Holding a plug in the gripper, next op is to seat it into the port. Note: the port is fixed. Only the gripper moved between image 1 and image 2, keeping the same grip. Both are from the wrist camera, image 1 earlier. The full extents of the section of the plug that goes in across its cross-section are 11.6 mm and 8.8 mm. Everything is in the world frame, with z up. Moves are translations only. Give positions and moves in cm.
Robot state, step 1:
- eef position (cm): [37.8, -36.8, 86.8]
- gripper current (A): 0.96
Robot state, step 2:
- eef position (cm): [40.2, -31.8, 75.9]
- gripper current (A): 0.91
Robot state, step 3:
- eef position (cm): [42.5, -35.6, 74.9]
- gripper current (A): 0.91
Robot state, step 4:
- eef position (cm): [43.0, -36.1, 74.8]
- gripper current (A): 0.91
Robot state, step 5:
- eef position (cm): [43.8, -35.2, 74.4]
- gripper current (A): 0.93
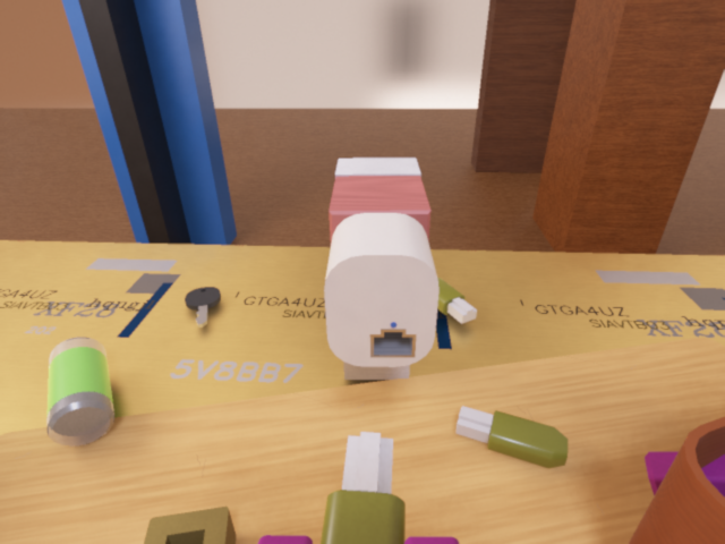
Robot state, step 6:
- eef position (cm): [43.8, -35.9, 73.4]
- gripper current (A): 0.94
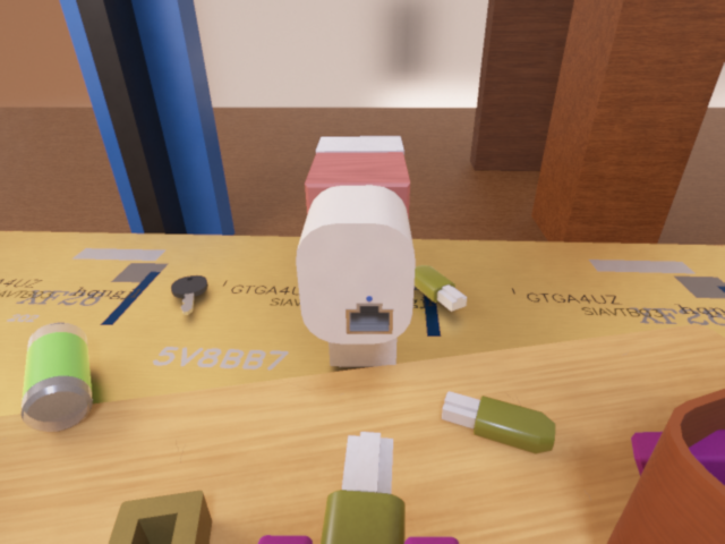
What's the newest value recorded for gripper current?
0.94 A
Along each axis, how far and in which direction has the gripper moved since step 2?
[3.6, -4.1, -2.5]
